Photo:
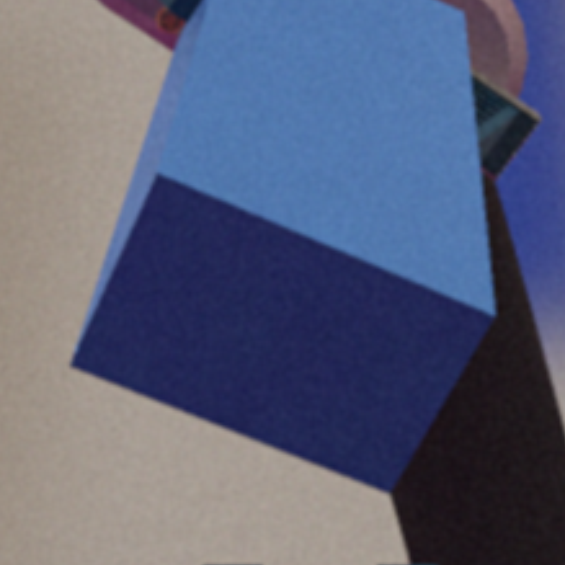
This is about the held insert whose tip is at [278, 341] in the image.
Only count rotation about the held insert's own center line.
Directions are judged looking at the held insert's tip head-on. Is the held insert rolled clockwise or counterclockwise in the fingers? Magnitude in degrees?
11° counterclockwise
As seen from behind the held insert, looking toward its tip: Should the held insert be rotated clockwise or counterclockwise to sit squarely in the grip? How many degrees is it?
11° counterclockwise
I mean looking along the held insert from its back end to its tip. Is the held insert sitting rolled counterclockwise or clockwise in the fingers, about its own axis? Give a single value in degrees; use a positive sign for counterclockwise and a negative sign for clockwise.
-11
